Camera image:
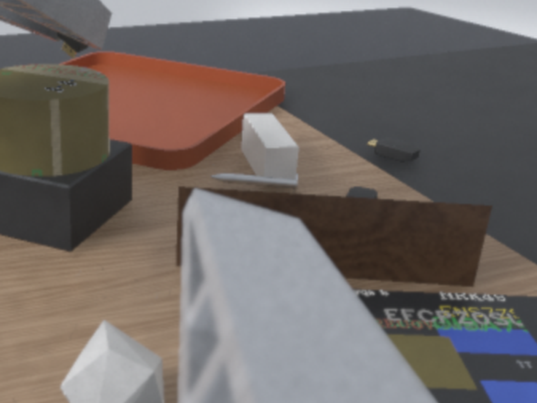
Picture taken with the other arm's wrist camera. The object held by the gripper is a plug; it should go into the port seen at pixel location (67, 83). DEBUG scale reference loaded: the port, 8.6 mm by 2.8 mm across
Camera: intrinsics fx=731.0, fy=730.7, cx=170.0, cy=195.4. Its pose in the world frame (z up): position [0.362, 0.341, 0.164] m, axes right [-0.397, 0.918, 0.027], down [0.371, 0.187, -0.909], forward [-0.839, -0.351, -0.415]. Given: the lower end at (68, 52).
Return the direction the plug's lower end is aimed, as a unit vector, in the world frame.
[-0.23, -0.46, -0.86]

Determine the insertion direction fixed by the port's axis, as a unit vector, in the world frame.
[0.00, 0.00, -1.00]

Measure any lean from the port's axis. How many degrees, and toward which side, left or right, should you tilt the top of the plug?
16 degrees, left

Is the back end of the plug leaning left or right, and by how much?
Right, 16°

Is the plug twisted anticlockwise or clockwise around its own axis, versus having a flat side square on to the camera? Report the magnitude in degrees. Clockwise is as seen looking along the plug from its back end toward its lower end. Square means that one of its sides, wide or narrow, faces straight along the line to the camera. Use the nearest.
Hard to tell from this view: probably between 55 degrees clockwise and 12 degrees clockwise. A closer look or another angle would help.

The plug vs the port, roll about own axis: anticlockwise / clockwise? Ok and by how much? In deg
Hard to tell from this view: probably between 28 degrees clockwise and 16 degrees anticlockwise. A closer look or another angle would help.

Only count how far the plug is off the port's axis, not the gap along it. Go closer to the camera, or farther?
Closer.

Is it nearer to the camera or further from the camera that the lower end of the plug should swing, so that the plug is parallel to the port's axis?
nearer

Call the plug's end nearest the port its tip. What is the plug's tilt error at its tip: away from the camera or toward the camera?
The tip is off by 27° away from the camera.

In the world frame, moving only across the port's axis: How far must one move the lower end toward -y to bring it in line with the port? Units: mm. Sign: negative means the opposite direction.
-10.7
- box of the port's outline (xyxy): [59, 81, 75, 84]
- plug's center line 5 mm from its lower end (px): (70, 45)
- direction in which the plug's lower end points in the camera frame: [-0.35, 0.61, 0.71]
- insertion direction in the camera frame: [-0.03, 0.91, 0.42]
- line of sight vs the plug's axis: 52 degrees
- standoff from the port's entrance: 8.9 mm
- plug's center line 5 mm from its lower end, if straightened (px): (67, 42)
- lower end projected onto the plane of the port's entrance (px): (68, 70)
